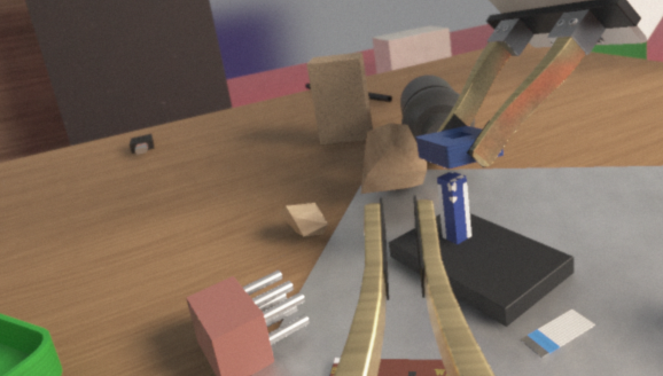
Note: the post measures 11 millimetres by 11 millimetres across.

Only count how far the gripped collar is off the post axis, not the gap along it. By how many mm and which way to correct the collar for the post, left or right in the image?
5 mm left
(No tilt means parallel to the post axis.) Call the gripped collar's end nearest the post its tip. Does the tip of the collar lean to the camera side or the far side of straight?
It leans to the camera side, by 9°.
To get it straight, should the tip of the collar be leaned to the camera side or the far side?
Lean it 9° to the far side.
